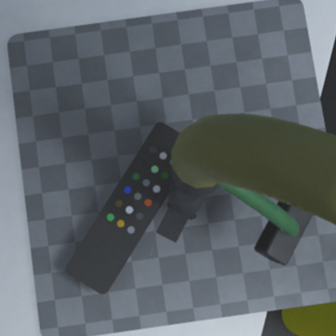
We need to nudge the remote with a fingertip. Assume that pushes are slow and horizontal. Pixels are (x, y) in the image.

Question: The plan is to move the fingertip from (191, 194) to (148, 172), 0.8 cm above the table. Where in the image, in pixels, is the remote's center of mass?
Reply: (131, 207)

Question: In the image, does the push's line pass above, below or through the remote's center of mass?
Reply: Above it

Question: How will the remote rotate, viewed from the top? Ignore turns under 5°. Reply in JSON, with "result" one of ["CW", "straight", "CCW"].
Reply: {"result": "CCW"}
